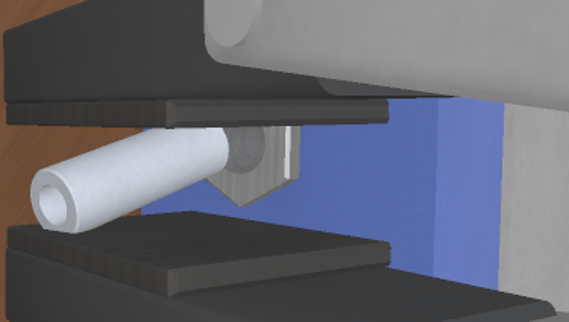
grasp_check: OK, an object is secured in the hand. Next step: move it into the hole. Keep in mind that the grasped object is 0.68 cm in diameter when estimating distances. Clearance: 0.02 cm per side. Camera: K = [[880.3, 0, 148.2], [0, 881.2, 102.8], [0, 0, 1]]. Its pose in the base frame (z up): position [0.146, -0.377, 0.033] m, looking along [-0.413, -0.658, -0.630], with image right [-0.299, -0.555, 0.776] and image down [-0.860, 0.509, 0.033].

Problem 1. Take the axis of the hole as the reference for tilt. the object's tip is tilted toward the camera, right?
yes
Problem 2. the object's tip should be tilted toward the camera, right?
no
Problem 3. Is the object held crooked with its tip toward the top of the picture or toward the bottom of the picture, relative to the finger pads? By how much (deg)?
13.5° up
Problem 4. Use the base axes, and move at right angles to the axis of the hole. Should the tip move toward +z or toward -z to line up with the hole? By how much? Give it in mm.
0.0 mm
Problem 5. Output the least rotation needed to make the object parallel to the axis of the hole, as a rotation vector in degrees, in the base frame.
[5, -3, -14]
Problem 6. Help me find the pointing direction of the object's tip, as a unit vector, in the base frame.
[-0.29, -0.95, 0.10]
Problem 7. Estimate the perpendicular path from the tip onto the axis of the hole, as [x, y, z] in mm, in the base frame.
[0.0, 0.0, 0.0]
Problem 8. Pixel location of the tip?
(203,143)
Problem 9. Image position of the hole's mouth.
(238,141)
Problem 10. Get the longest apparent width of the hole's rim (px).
64
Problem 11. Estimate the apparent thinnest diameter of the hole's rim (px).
54
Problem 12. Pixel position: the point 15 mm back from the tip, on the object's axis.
(100,185)
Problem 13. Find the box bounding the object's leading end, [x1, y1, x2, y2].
[180, 112, 228, 174]
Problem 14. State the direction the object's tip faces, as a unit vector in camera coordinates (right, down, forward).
[0.69, -0.23, 0.68]
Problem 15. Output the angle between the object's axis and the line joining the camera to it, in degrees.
44.6
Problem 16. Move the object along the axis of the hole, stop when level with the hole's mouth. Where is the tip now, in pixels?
(238,141)
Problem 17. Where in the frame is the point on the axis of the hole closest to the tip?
(203,144)
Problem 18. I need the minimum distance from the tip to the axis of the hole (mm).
0.1
